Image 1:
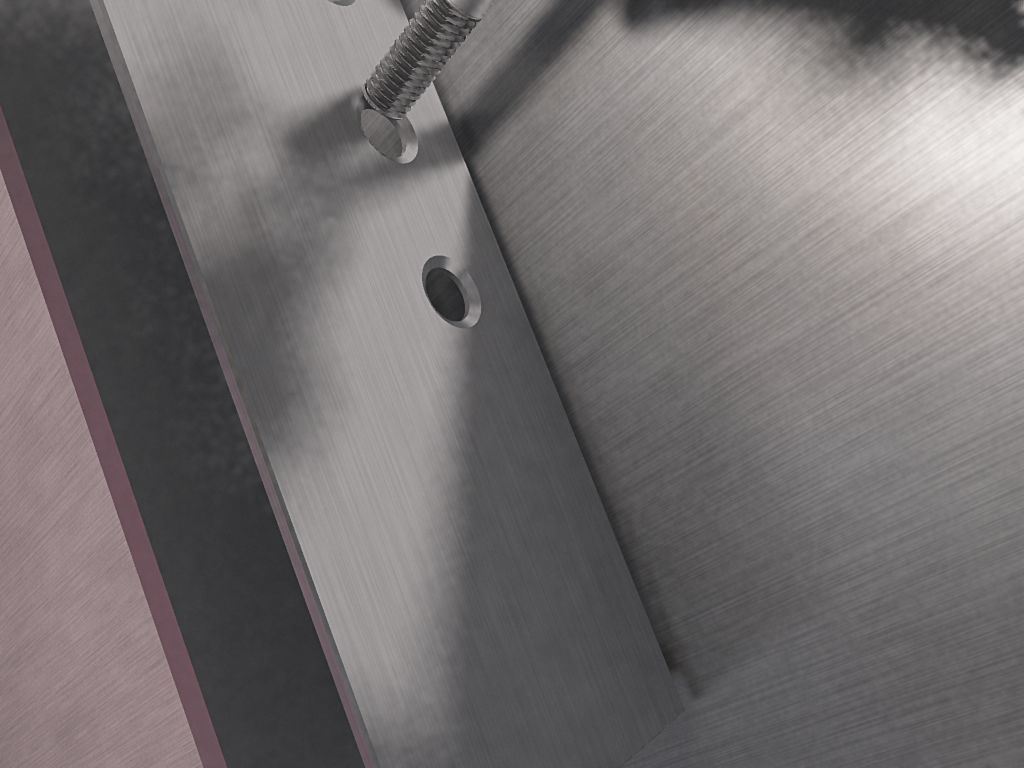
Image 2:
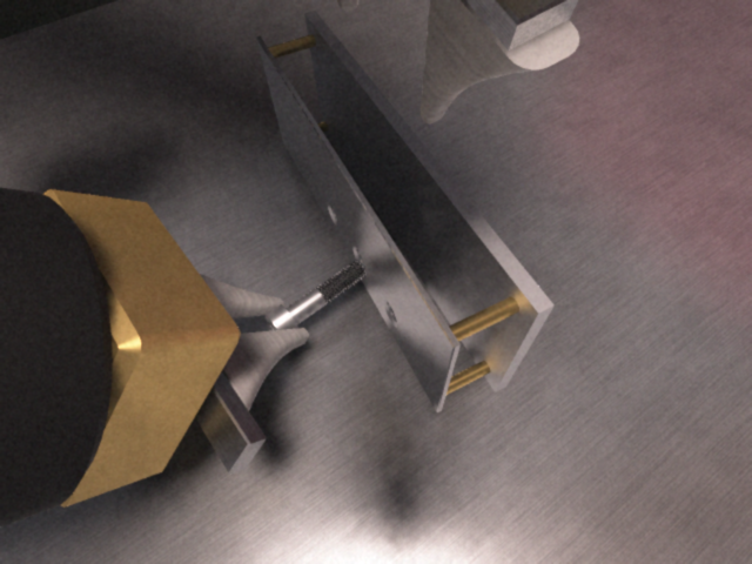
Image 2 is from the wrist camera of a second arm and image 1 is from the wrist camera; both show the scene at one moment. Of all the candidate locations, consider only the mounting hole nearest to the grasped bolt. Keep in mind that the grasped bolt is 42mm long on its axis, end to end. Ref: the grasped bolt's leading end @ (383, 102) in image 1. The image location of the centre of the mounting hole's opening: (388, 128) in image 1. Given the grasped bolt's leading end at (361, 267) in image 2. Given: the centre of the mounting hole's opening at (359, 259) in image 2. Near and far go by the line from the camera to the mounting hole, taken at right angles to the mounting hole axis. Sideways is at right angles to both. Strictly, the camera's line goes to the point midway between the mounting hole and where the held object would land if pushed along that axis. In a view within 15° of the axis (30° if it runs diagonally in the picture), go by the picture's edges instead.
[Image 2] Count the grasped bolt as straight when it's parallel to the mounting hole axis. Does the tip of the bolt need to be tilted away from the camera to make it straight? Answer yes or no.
no
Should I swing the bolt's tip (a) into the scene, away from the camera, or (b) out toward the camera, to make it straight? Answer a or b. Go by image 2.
b
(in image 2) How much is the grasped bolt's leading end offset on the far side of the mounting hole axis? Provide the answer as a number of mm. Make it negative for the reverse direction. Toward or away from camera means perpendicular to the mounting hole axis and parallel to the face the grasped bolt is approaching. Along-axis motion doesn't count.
-2
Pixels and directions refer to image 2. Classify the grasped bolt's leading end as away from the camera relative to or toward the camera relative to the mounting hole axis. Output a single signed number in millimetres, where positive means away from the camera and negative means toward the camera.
-2
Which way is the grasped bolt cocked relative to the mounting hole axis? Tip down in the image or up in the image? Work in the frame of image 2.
up
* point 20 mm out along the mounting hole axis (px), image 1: (478, 54)
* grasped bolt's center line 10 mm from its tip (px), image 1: (420, 53)
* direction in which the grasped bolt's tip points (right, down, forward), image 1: [-0.62, 0.56, 0.56]
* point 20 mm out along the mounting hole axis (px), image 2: (313, 279)
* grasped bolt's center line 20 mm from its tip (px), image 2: (320, 296)
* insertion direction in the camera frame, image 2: [0.90, -0.39, 0.21]
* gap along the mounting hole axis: 1 mm
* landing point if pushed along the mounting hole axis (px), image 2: (363, 266)
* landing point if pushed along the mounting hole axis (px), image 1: (379, 105)
